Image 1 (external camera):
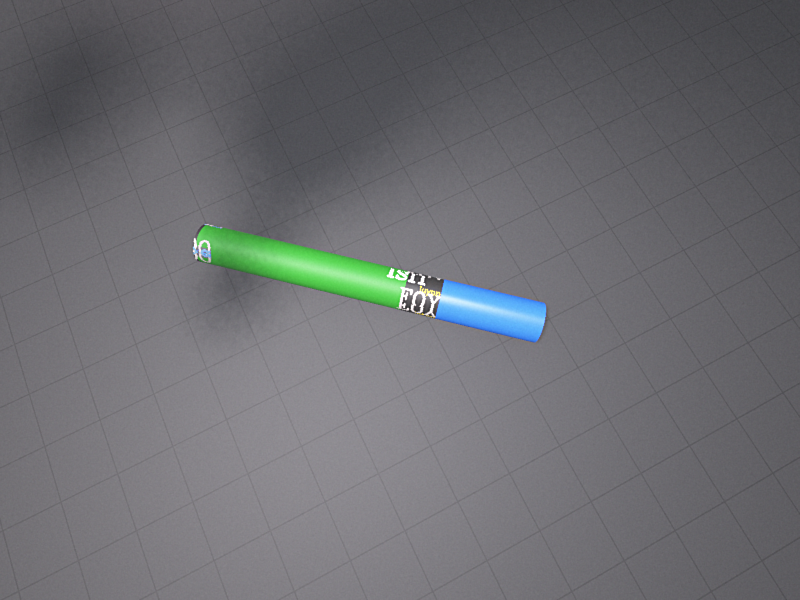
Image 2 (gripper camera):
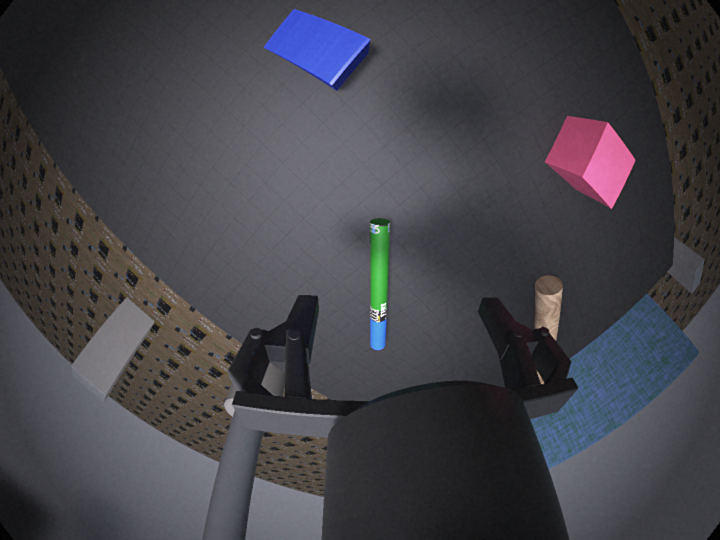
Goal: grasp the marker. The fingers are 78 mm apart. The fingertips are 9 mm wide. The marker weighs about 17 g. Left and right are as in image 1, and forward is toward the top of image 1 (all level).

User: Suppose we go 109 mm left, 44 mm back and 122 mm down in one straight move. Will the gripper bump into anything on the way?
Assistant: Yes.
